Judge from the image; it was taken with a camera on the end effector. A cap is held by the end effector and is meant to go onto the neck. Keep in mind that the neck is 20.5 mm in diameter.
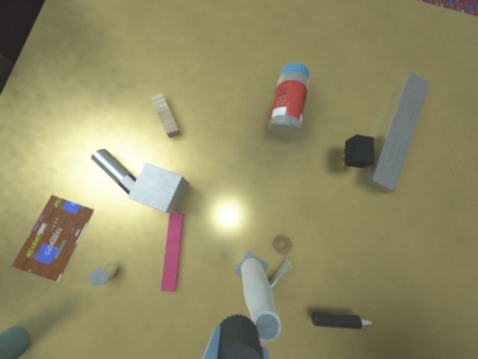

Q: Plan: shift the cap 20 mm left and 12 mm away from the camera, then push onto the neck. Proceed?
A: No. That move goes the wrong way. Shift the cap 20 mm right and 12 mm away from the camera. Then push it straight on.
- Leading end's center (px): (237, 336)
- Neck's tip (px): (266, 326)
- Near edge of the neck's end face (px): (264, 312)
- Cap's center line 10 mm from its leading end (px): (237, 351)
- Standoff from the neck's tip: 21 mm
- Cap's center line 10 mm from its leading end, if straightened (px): (237, 351)
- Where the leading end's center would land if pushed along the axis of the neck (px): (236, 314)
